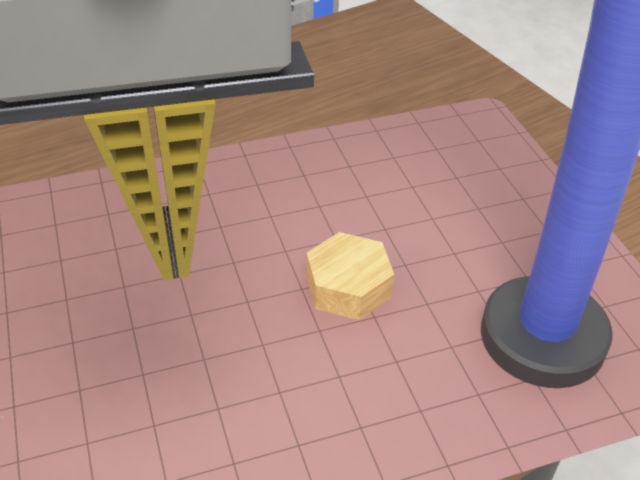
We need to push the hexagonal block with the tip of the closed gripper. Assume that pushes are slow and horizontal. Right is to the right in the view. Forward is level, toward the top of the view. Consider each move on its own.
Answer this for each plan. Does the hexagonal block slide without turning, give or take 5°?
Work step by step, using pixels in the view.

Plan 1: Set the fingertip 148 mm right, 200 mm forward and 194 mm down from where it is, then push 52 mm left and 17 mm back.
Center of mass: (349, 275)
Path: (427, 258) to (360, 272)
The line of the push goes through the center of mass.
That leaves almost no lever to turn it.
Answer: Yes.

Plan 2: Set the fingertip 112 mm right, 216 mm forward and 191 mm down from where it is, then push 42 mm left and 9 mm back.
Center of mass: (349, 275)
Path: (379, 239) to (326, 246)
Looking along the push, its line passes 29 mm right of the center of mass.
Pushing on the right turns it counterclockwise.
Answer: No.
